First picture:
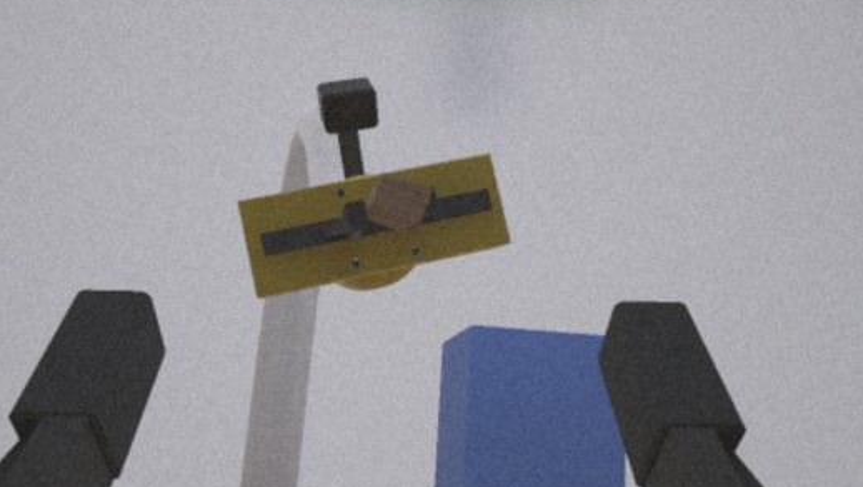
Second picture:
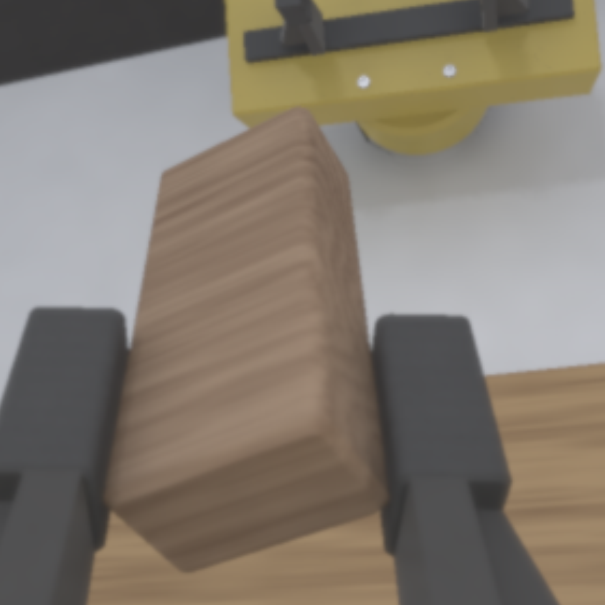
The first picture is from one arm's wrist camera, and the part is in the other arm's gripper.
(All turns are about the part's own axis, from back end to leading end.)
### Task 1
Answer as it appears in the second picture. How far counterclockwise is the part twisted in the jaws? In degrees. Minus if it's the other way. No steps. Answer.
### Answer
31
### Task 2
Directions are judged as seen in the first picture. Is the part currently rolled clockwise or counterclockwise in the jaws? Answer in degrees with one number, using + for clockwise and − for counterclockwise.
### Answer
31
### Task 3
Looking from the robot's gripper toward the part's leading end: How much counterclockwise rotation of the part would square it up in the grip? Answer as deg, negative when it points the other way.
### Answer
-31
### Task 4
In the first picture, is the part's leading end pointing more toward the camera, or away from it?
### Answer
Toward
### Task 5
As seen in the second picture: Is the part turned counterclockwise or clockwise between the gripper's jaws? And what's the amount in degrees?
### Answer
Counterclockwise, 31°
